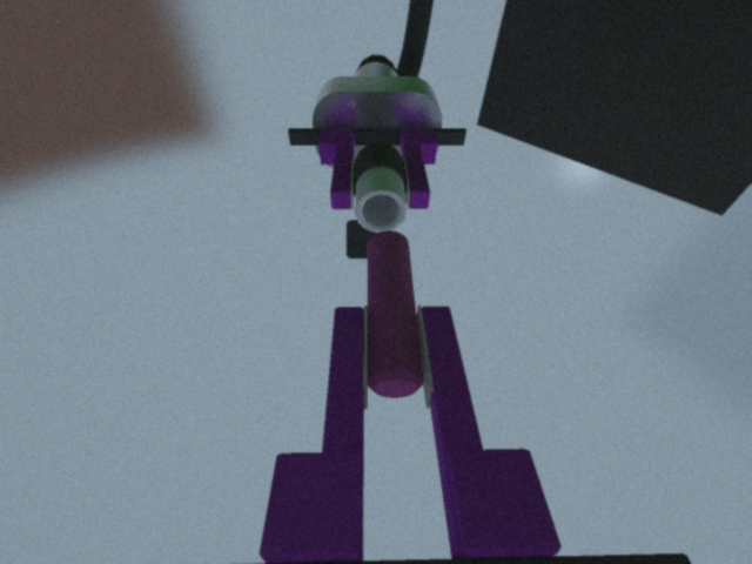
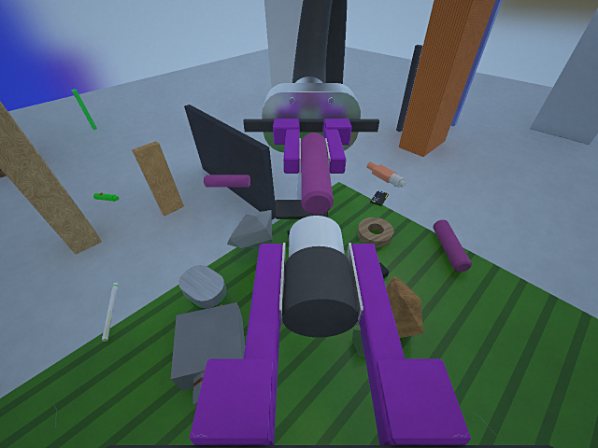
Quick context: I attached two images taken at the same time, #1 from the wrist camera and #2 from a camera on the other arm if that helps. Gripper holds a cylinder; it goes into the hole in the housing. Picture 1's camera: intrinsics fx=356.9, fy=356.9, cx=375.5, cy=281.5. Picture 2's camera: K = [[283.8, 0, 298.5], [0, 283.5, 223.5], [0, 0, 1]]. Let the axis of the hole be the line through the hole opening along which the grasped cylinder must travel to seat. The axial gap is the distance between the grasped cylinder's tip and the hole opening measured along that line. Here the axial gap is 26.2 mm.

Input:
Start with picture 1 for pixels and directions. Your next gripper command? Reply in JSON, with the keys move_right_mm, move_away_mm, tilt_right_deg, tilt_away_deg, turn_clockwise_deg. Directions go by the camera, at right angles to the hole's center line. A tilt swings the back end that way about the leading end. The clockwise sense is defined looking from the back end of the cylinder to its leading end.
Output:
{"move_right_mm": -2.7, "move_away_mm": 1.5, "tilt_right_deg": 0, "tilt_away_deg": -4, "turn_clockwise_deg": 0}
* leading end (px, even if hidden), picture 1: (388, 243)
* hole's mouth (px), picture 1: (380, 212)
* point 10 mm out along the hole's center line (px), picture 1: (381, 224)
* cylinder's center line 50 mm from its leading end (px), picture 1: (392, 336)
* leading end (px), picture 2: (317, 205)
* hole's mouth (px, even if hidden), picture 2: (315, 234)
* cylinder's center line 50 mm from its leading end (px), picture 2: (314, 157)
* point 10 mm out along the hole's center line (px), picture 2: (314, 221)
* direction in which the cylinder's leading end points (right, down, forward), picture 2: [0.00, 0.72, -0.69]
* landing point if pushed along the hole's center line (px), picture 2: (320, 236)
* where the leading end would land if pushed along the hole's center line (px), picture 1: (386, 209)
